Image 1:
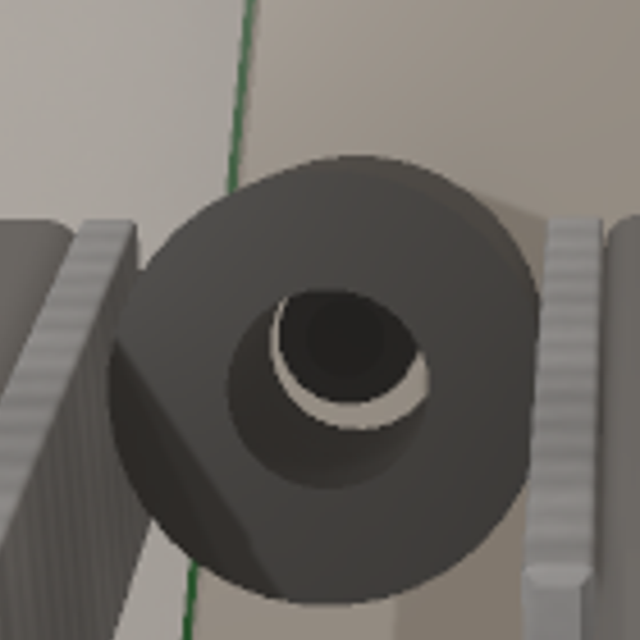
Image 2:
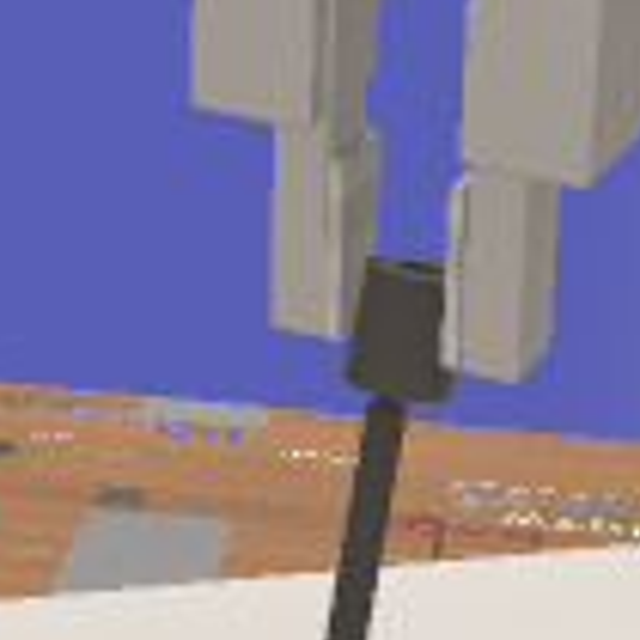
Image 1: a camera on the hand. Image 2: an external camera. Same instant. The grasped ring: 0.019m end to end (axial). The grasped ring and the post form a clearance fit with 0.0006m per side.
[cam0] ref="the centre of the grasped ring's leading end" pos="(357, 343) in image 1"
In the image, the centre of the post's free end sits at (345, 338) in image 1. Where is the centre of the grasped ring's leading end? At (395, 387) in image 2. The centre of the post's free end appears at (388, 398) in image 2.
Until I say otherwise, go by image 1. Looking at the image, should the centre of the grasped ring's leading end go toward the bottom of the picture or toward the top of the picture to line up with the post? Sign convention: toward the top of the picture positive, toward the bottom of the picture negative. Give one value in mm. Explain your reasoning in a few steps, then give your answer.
Leading end at (357, 343), post at (345, 338)
Gap along the axis ≈ 2.0 mm
Pushed straight on, it lands at (361, 338)
Its miss has a component of 0.3 px toward the top of the picture
Scale that way ≈ 21.39 px/mm
Offset = 0.3 / 21.39 = 0.0 mm
Answer: 0.0
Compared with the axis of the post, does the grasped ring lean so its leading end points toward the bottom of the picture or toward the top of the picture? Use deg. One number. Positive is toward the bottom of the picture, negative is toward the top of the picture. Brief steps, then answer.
Leading end at (357, 343)
10 mm back along its center line: (343, 365)
If it were straight, that would be at (335, 370)
The difference has a component of 5.3 px toward the top of the picture
At about 23.42 px/mm, that's 5.3 / 23.42 = 0.2 mm
Its back end leans asin(0.2 / 10) = 1° that way, so its leading end points toward the bottom of the picture
Answer: 1
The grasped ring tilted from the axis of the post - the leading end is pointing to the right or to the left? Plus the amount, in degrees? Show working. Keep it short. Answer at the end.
Leading end at (357, 343)
10 mm back along its center line: (343, 365)
If it were straight, that would be at (335, 370)
The difference has a component of 8.1 px to the right
At about 23.59 px/mm, that's 8.1 / 23.59 = 0.3 mm
Its back end leans asin(0.3 / 10) = 2° that way, so its leading end points to the left
Answer: left, 2 deg
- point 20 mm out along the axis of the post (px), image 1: (295, 396)
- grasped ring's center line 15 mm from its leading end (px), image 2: (415, 294)
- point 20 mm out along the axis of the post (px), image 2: (410, 274)
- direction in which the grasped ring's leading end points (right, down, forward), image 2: [-0.14, 0.94, 0.32]
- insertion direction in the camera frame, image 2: [-0.10, 0.94, 0.32]
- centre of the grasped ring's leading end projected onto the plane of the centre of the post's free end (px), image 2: (393, 399)
